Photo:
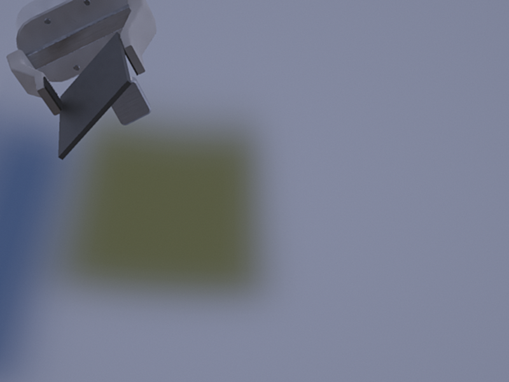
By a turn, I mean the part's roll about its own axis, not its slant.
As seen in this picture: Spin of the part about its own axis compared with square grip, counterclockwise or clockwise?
counterclockwise
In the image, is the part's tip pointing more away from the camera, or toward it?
toward
